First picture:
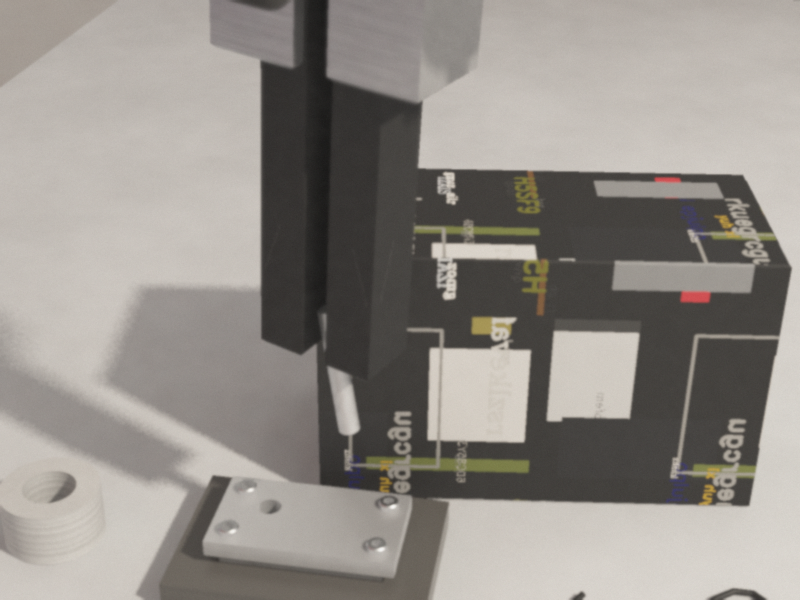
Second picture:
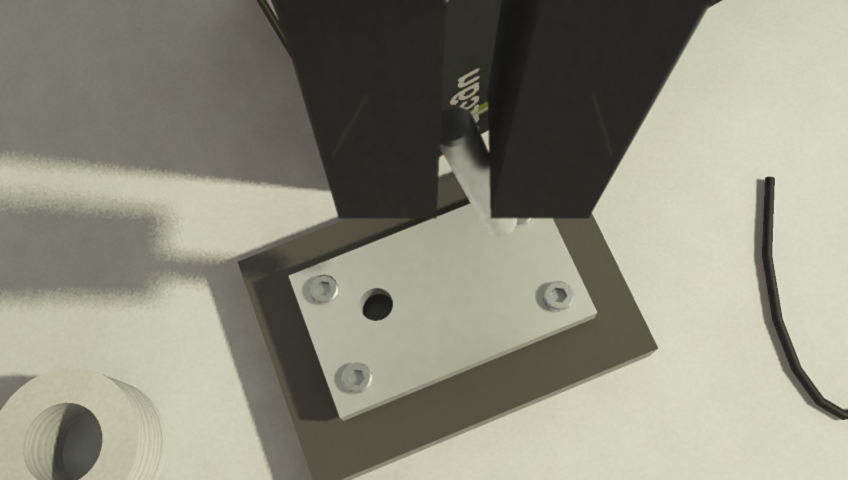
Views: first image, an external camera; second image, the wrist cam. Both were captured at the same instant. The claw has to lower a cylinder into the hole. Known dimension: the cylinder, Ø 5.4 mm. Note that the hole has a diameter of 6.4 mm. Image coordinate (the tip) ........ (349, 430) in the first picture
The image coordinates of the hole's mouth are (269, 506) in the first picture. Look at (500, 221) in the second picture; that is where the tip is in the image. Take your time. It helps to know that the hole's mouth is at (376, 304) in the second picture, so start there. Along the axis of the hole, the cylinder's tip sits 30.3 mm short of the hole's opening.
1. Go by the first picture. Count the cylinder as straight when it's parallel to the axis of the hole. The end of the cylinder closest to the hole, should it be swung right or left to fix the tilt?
It should be swung left.

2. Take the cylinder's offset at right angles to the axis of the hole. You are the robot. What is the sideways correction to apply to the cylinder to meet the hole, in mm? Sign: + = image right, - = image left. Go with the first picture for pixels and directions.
-22 mm

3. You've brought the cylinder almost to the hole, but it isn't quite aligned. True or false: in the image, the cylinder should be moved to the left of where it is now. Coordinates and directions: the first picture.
True

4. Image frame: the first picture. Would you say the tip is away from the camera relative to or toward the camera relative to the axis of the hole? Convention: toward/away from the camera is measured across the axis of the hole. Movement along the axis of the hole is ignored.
toward

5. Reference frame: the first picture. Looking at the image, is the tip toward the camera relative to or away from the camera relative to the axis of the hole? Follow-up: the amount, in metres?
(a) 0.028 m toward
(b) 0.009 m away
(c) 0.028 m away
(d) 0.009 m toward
d

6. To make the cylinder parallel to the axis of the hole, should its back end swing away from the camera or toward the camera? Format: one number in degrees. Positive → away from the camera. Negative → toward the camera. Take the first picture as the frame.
-8

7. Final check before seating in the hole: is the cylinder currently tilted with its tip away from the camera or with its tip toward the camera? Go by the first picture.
It is tilted with its tip 8° toward the camera.
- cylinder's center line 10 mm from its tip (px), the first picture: (343, 396)
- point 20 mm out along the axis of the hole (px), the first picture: (266, 447)
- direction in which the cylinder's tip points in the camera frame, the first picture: [0.14, 0.92, 0.37]
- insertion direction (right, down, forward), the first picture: [-0.01, 0.87, 0.49]
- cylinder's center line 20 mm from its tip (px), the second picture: (476, 172)
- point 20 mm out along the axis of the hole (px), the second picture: (363, 276)
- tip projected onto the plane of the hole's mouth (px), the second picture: (496, 272)
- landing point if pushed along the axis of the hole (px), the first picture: (350, 523)
